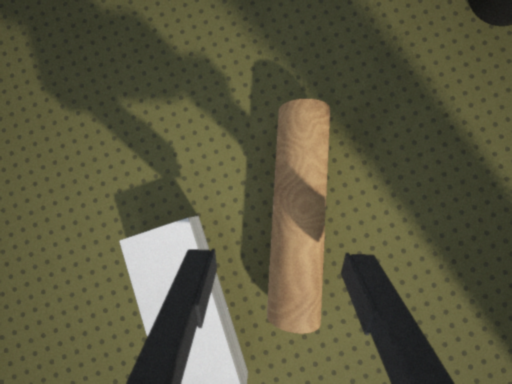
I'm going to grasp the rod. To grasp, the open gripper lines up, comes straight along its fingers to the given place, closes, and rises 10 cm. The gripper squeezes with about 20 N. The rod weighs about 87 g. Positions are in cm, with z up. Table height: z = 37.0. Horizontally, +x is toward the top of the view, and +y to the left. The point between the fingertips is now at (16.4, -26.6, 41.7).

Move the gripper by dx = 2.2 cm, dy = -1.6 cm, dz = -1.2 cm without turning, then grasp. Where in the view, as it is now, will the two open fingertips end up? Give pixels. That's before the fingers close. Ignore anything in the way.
(246, 219) and (361, 222)

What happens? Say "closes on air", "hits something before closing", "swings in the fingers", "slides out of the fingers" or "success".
slides out of the fingers

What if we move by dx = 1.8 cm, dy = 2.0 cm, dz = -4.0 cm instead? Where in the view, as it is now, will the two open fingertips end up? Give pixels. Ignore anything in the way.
(200, 221) and (295, 224)

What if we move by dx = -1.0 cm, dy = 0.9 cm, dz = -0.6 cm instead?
(203, 273) and (324, 277)
